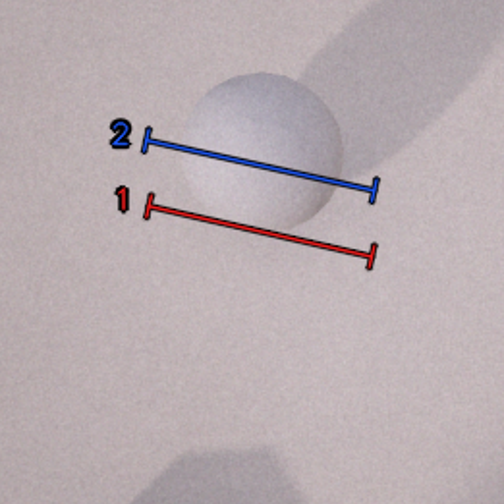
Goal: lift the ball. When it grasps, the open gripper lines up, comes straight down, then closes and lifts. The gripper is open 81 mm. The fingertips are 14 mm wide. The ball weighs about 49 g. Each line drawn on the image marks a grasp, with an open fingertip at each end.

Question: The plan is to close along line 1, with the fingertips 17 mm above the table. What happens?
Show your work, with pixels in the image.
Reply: Open fingertips: [148, 206] and [371, 256]
Way in: clear.
The fingers overlap it by 30 mm from their tips.
They meet a corner or a slope.
That's too steep for friction to hold.
Answer: It slips out as the fingers close.
